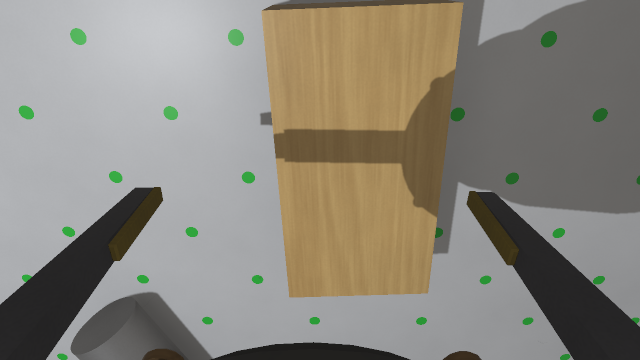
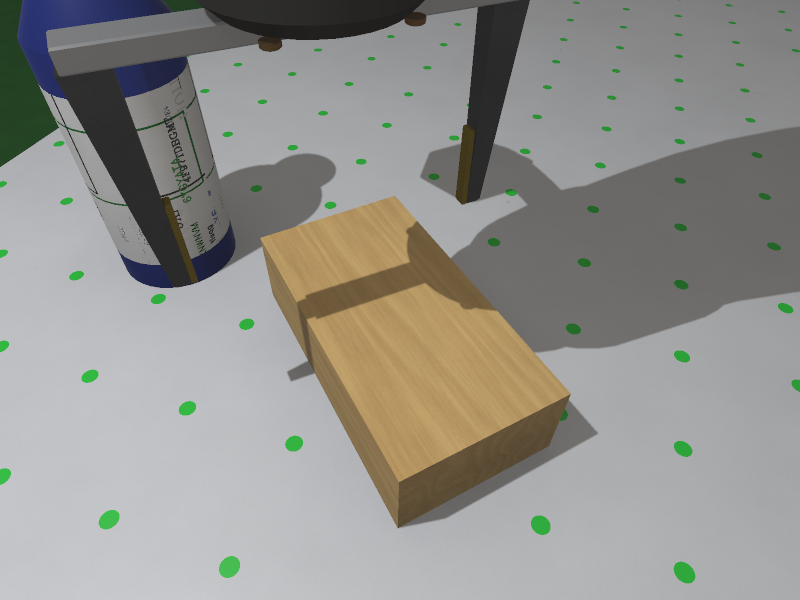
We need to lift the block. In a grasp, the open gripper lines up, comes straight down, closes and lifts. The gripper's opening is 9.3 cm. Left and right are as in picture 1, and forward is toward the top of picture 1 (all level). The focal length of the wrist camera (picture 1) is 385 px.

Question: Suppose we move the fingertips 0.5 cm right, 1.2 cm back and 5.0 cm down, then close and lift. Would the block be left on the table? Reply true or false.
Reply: false
